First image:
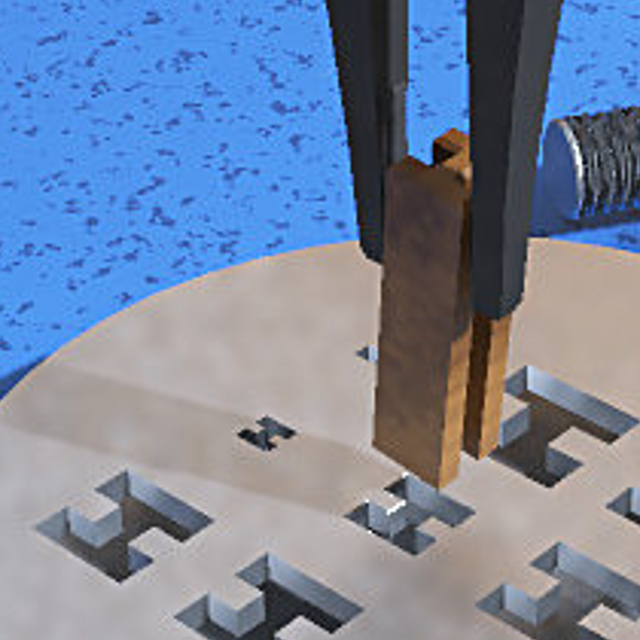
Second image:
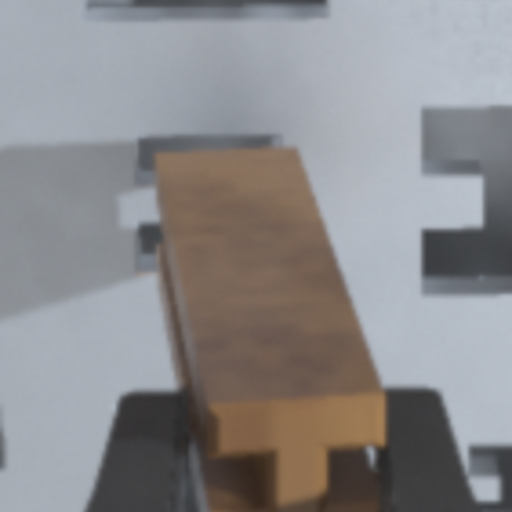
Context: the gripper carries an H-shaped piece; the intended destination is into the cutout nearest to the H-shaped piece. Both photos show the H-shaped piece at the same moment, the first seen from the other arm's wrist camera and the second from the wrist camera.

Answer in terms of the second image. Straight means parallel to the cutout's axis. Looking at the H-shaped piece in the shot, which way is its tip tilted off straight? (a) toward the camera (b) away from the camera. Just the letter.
a
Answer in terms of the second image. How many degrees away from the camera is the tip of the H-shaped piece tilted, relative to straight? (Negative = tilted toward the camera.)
-2°
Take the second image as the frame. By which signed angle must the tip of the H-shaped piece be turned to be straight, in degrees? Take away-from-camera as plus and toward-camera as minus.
+2°
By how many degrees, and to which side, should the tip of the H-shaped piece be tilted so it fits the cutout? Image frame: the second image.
7° to the right
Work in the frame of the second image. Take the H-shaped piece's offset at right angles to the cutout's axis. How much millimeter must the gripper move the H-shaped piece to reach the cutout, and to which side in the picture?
2 mm to the left
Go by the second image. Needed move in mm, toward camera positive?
-3 mm
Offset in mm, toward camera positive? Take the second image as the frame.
3 mm
